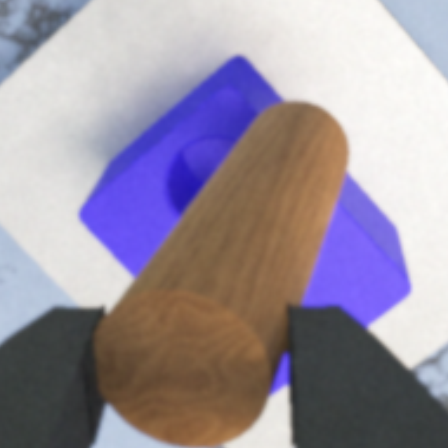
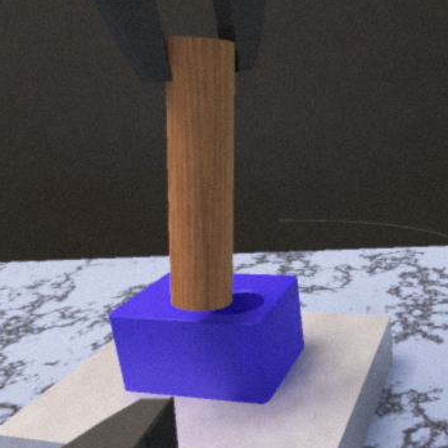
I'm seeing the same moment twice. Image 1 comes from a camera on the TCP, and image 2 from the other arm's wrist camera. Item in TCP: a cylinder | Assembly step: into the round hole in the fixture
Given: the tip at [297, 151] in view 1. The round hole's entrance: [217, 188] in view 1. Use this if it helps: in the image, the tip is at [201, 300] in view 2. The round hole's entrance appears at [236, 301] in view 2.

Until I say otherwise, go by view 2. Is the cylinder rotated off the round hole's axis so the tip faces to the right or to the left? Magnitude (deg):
8° left

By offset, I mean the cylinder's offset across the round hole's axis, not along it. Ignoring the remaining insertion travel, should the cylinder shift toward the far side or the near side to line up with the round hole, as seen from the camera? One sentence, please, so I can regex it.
It should shift toward the far side.

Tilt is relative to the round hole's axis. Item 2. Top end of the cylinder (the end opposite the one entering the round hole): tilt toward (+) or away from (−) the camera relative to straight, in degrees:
-3°

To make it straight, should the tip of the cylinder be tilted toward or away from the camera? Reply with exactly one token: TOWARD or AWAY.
AWAY

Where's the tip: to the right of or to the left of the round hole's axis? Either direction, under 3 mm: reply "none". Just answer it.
Left

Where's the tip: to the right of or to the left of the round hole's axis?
Left
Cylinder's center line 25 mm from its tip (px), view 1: [280, 184]
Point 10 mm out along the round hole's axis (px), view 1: [213, 201]
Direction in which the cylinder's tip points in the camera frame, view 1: [0.21, -0.19, 0.96]
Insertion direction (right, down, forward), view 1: [0.06, -0.20, 0.98]
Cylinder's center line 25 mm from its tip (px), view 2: [201, 244]
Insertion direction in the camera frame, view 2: [0.07, 0.95, 0.31]
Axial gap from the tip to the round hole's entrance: 12 mm
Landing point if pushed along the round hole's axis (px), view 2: [206, 325]
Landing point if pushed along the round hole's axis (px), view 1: [297, 137]

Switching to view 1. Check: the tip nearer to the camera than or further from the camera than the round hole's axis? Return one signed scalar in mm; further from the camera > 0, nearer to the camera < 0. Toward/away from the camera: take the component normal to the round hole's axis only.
-17

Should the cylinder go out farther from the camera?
Yes

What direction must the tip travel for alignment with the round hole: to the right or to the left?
Left

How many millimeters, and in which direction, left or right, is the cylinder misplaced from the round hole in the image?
19 mm, right
